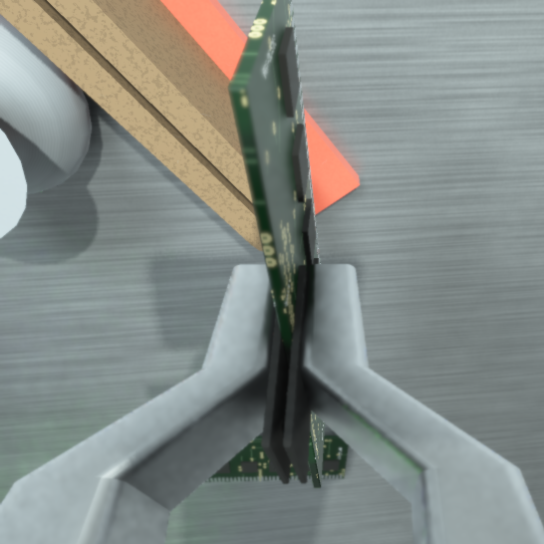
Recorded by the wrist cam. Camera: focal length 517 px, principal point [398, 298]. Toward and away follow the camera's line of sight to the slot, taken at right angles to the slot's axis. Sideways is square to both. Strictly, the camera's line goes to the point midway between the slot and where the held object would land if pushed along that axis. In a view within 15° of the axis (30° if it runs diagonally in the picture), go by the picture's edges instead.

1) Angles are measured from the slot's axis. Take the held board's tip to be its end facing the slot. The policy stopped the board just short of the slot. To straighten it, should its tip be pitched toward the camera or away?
Its tip should be pitched away from the camera.
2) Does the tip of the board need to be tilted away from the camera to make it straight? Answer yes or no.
yes
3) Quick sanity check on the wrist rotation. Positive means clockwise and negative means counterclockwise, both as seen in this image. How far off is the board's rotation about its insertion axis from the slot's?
35°
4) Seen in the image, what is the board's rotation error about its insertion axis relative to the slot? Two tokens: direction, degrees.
clockwise 35
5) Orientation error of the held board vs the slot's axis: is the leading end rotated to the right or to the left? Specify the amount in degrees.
0°
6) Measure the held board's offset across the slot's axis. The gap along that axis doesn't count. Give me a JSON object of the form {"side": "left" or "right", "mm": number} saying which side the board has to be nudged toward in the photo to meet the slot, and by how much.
{"side": "left", "mm": 39.7}
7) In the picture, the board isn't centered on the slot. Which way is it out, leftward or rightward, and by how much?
Rightward, 39.7 mm
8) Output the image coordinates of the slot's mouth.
[135, 93]
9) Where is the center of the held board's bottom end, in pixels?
[311, 212]
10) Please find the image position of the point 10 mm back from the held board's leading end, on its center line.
[307, 245]
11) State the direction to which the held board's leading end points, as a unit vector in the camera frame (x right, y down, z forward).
[-0.04, -0.73, 0.68]
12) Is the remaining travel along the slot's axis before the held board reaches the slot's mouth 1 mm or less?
no
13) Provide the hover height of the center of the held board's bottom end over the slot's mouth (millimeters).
27.9
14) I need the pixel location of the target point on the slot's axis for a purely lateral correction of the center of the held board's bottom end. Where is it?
[92, 148]
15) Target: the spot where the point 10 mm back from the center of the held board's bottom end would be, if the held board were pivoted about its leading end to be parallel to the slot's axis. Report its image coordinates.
[310, 240]
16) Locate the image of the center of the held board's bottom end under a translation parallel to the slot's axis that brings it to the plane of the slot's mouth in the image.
[313, 152]
